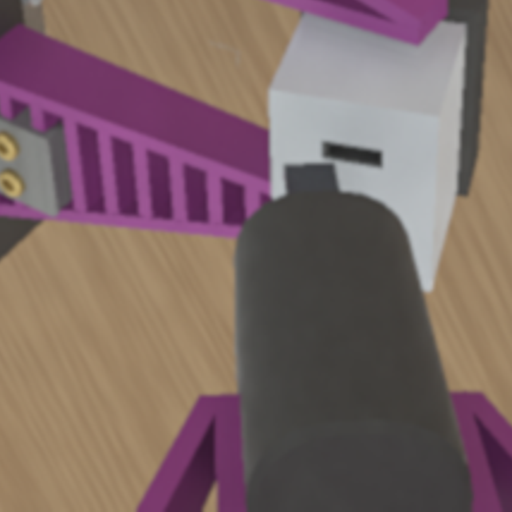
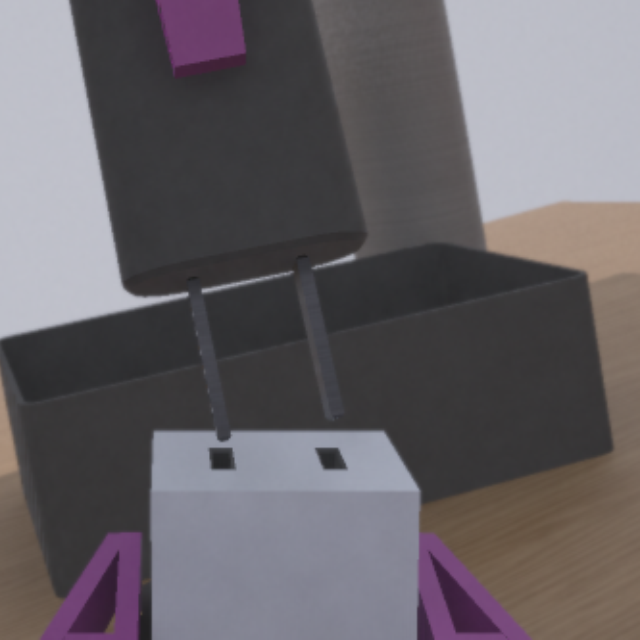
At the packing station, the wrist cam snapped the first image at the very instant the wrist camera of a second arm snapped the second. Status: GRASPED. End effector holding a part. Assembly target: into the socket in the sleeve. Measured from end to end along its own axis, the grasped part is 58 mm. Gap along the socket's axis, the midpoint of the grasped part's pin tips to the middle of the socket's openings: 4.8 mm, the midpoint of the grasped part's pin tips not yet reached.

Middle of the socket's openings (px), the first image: (351, 193)
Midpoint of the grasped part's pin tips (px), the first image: (308, 211)
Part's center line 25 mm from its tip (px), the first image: (326, 334)
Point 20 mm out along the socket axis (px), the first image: (312, 306)
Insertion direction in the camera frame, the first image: [0.32, -0.51, 0.79]
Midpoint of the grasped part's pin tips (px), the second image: (280, 430)
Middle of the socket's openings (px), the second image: (276, 458)
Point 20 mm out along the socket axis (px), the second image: (277, 289)
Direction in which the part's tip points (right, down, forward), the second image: [0.19, 0.95, -0.24]
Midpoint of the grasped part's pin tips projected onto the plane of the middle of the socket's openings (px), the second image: (279, 471)
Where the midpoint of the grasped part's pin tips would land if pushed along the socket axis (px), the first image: (317, 186)
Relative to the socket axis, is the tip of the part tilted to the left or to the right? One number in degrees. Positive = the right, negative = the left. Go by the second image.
13
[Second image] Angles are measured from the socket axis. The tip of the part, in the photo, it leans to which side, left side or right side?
right
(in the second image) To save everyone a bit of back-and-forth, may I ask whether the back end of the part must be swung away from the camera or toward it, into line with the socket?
Toward
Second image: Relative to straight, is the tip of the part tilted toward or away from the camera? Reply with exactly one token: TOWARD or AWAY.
TOWARD
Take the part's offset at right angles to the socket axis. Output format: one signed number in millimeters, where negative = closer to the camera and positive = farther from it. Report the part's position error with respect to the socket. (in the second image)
-4
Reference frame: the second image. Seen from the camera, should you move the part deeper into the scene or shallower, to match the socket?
Deeper
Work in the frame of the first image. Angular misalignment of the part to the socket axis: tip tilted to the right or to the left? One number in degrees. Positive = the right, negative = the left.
-15
